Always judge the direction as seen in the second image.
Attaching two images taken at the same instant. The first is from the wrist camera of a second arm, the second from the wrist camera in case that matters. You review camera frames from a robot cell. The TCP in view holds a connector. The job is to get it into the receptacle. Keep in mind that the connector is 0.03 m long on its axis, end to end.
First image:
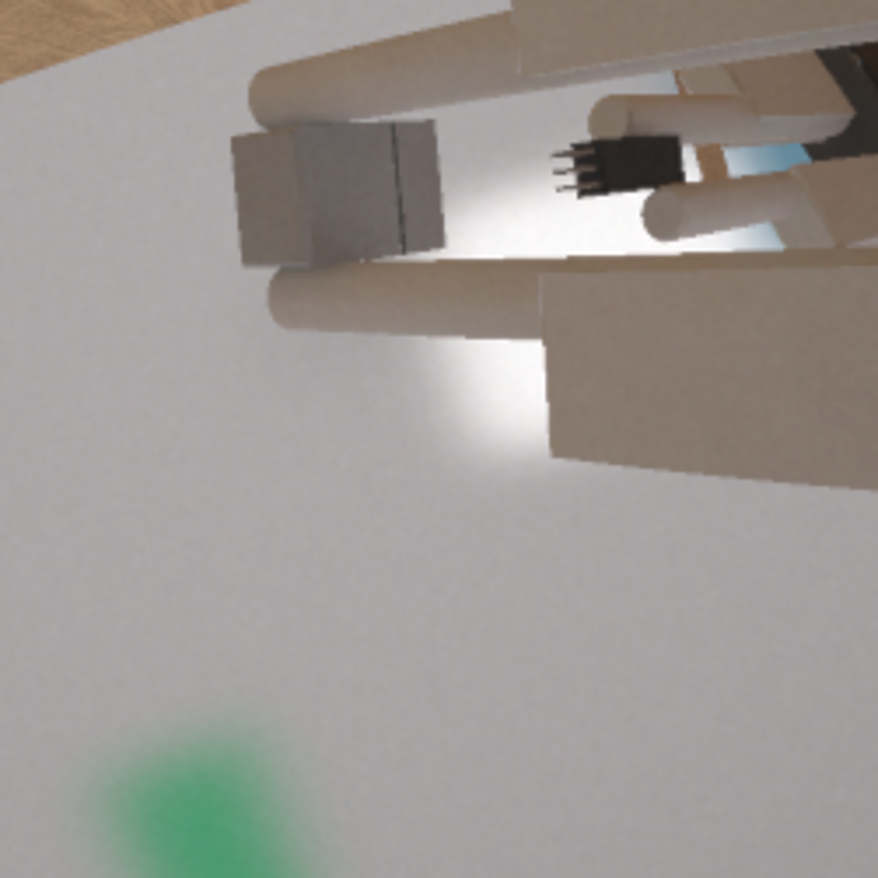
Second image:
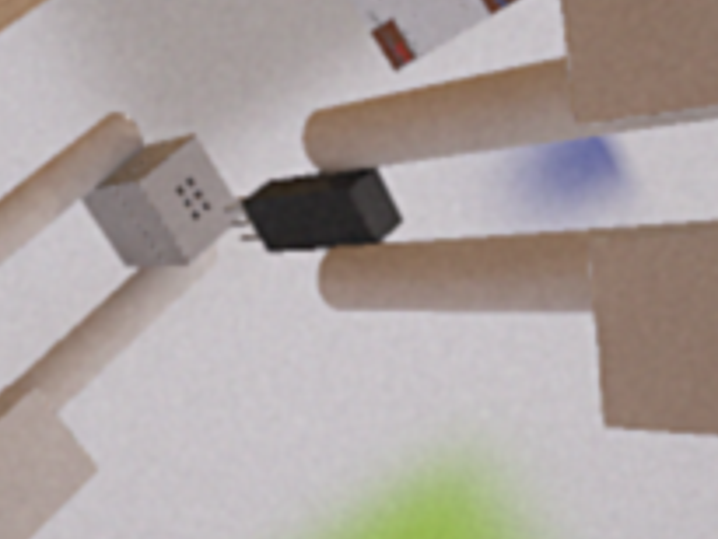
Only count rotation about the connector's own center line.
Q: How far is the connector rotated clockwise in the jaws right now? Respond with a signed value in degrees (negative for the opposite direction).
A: -28
